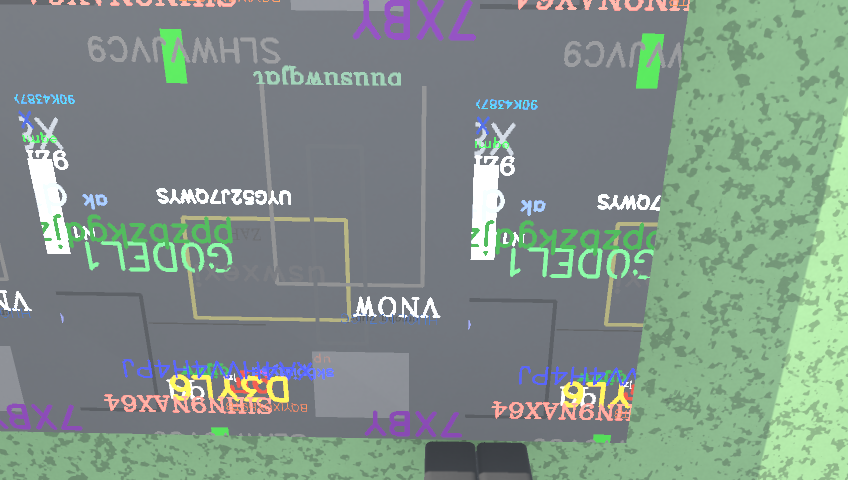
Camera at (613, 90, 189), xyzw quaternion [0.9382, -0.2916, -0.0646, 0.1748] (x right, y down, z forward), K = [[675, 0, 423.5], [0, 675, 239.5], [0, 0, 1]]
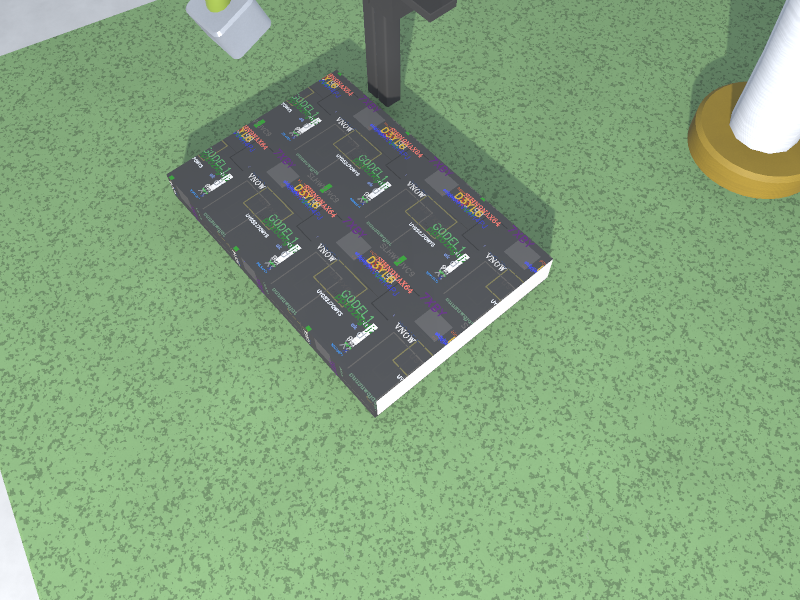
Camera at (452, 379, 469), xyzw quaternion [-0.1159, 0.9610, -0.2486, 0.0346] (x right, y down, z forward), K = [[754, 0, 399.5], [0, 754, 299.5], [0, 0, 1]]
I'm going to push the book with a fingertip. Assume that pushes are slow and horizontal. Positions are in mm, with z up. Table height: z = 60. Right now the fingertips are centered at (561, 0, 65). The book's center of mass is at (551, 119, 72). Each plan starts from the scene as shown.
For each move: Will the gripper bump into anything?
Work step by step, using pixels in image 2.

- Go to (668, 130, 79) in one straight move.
Path of the gripper's tip: (384, 95) to (173, 198)
Height above the table: 5 mm to 19 mm
After 15 mm, a finger hits the book at (362, 108).
Answer: Yes

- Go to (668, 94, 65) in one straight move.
Path of the gripper's tip: (384, 95) to (198, 168)
Height above the table: 5 mm to 5 mm
After 15 mm, a finger hits the book at (360, 107).
Answer: Yes

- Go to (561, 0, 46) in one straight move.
Path of the gripper's tip: (384, 95) to (385, 113)
Height above the table: 5 mm to -14 mm
After 6 mm, a finger hits the table at (369, 95).
Answer: Yes
